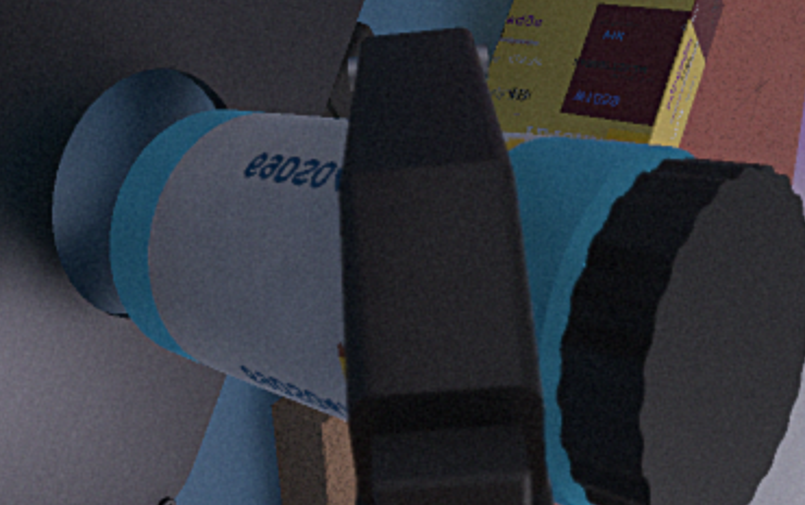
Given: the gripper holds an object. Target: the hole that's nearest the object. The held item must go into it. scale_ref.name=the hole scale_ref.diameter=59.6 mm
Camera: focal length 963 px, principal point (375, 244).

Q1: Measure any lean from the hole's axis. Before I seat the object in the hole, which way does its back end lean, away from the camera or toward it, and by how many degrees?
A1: Toward the camera, by 11 degrees.
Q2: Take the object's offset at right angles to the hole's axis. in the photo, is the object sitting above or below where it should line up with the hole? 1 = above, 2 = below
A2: 2
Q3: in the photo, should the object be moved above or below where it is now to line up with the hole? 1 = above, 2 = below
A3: 1
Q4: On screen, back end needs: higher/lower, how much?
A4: Lower, 2°
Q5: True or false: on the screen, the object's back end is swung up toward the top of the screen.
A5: True
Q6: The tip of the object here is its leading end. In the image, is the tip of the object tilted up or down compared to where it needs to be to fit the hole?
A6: down
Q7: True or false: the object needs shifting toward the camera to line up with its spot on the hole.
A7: True
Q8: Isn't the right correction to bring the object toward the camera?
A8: Yes
